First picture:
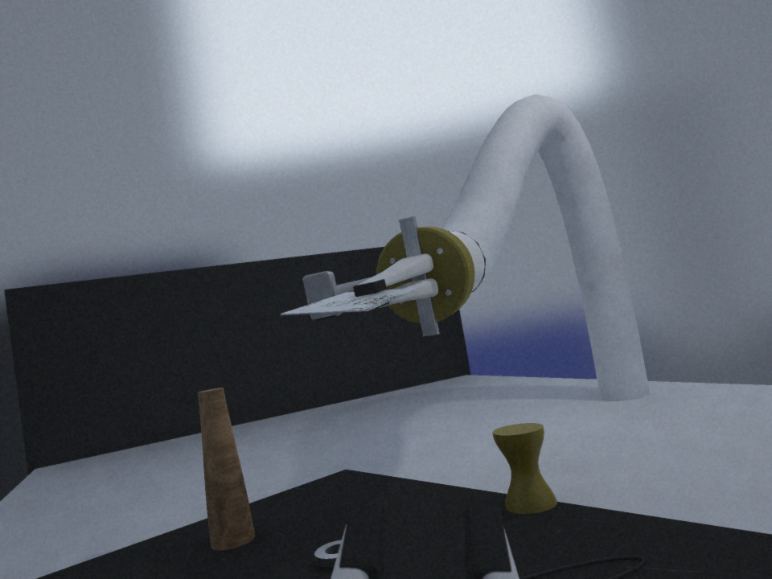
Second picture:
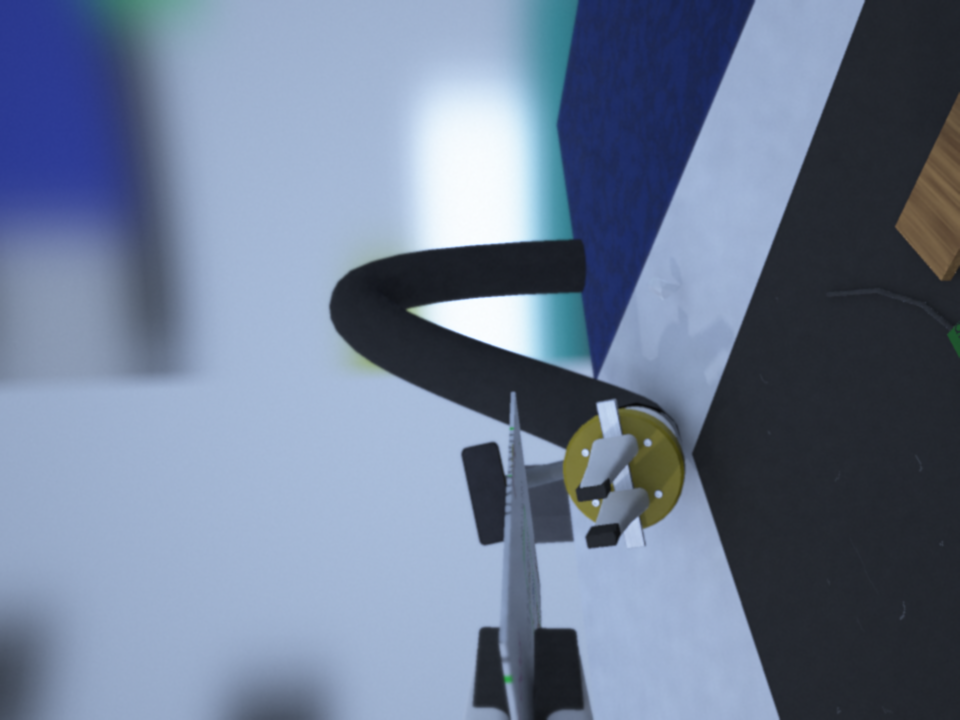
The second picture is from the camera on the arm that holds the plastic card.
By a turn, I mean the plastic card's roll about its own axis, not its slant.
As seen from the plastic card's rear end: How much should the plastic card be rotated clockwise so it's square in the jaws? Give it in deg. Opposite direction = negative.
+6
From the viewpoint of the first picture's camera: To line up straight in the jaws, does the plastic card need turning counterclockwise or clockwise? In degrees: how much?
counterclockwise, 6°
